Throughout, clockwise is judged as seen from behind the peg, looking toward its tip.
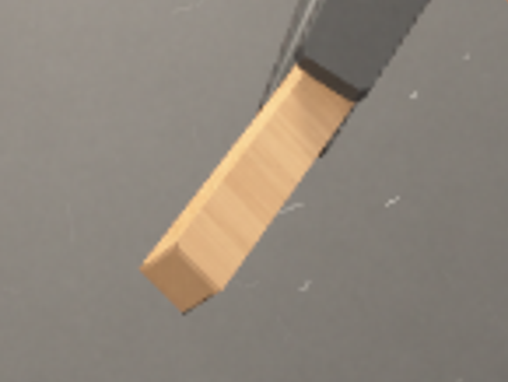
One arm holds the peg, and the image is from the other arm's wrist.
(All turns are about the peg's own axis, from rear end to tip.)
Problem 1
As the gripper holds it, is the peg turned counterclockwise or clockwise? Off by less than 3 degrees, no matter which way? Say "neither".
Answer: counterclockwise
